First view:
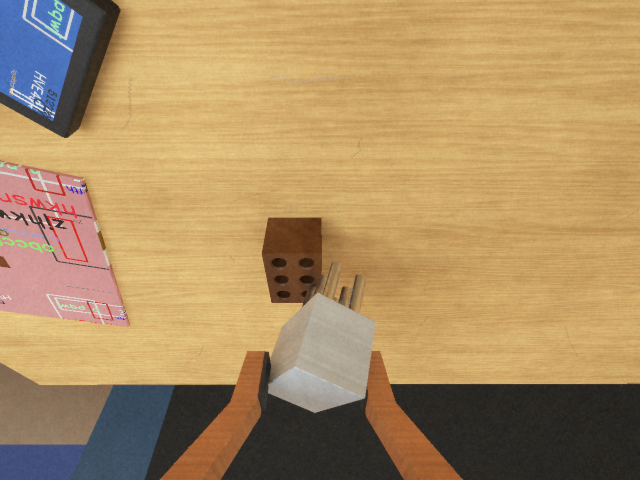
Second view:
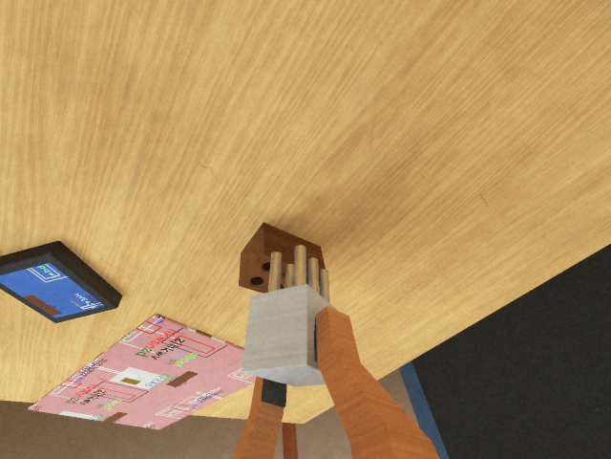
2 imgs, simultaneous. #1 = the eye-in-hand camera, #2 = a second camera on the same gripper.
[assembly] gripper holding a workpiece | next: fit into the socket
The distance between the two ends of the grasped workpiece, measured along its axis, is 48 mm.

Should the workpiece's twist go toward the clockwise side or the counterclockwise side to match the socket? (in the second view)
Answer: counterclockwise

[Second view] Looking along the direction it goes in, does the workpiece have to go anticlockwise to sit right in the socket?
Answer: Yes

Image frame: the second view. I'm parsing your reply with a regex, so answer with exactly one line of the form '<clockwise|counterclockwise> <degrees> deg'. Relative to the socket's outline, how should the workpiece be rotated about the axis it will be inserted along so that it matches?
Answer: counterclockwise 27 deg

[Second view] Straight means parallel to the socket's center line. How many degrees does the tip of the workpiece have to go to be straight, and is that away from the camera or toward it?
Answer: 12°, away from the camera

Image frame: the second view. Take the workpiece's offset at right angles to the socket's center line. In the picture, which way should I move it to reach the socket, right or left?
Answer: left

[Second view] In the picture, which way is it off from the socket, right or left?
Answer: right

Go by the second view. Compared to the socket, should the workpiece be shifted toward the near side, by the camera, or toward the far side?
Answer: Toward the far side, 16.8 mm.

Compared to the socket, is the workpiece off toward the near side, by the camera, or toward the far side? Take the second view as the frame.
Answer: Toward the near side, 16.8 mm.

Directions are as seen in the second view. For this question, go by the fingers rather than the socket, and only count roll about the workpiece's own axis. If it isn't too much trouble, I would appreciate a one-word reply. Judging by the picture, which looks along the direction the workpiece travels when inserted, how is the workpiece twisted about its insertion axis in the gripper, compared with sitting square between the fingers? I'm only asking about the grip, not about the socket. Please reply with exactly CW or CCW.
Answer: CW

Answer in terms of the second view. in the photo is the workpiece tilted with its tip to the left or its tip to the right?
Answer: right

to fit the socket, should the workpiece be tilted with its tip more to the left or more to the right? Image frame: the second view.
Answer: left
